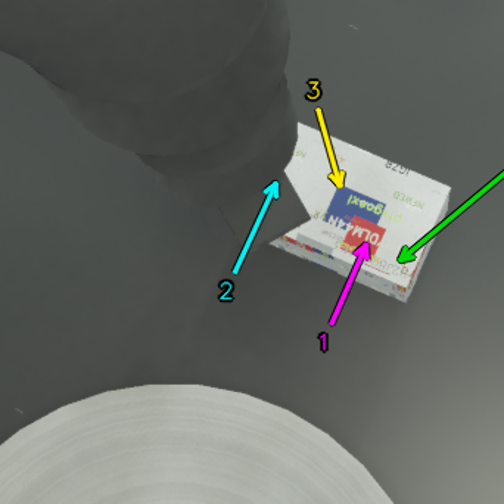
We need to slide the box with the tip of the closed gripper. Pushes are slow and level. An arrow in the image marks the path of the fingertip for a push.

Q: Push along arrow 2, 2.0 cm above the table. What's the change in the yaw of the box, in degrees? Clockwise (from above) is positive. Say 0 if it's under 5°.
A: 31
